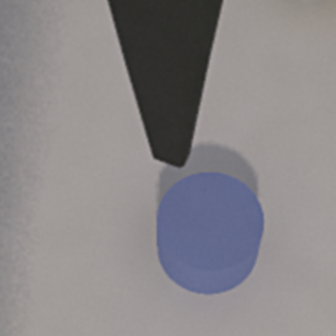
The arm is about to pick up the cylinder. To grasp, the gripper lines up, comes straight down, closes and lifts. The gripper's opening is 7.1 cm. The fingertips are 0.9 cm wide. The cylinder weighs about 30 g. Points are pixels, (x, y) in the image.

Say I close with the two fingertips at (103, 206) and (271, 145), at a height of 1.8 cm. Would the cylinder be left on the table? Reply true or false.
true
